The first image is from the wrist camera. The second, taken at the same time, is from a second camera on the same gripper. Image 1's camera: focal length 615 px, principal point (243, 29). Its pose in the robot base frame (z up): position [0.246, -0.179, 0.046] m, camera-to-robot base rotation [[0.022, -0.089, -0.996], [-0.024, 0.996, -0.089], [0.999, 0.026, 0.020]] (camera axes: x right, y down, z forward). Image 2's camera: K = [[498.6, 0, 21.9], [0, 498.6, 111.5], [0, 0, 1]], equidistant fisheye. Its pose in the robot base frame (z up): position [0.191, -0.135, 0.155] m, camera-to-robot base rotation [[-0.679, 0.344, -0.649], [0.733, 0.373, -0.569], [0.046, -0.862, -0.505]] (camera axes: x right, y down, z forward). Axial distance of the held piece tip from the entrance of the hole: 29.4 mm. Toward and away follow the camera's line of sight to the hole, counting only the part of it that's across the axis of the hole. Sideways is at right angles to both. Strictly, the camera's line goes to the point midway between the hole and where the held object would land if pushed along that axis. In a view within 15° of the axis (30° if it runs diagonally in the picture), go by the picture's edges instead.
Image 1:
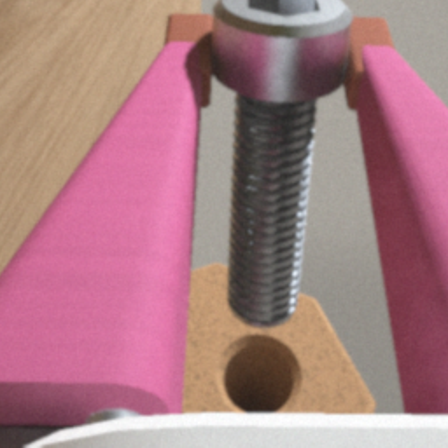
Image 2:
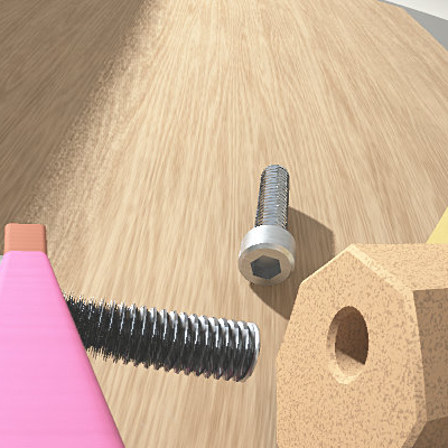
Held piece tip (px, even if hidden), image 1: (261, 301)
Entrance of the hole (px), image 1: (258, 374)
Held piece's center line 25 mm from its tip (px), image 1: (268, 209)
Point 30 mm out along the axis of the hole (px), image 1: (265, 297)
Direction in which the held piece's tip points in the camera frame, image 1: [-0.04, 0.92, 0.38]
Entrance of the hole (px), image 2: (346, 345)
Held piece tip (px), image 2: (249, 352)
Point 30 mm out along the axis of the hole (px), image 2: (248, 349)
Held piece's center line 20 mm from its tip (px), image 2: (173, 341)
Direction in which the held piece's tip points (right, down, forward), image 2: [0.96, 0.18, -0.20]
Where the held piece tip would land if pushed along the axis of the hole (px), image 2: (345, 348)
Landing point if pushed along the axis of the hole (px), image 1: (256, 376)
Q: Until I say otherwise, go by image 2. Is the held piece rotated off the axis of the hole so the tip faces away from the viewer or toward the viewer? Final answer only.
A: Toward
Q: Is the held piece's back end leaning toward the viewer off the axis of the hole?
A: No
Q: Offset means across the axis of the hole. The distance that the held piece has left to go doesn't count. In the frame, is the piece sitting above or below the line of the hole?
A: Below
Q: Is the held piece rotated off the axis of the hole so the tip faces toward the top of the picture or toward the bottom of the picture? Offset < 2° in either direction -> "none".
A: Down
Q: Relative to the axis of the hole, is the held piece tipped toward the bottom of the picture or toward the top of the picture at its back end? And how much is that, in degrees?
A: Up, 7°
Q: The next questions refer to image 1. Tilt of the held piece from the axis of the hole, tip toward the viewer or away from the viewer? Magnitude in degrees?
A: Toward, 8°
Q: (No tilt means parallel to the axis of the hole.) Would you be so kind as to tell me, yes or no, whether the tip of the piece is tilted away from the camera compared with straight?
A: No
